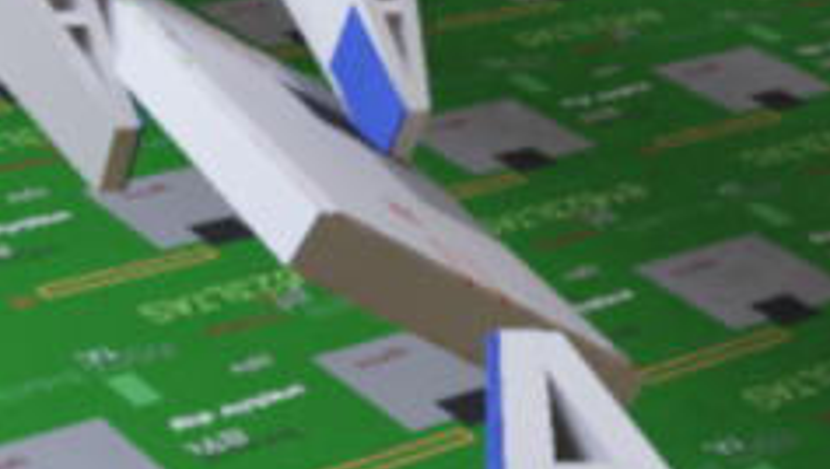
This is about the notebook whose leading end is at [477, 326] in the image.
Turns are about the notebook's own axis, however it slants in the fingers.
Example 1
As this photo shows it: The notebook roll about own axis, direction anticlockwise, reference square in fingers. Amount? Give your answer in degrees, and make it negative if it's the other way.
-28
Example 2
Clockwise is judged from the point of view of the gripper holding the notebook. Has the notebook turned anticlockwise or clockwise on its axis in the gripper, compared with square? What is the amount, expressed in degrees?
Anticlockwise, 28 degrees
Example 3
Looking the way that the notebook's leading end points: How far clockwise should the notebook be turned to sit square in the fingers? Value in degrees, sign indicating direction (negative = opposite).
28
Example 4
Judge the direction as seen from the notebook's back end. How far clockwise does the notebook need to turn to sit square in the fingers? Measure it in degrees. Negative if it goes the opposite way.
28
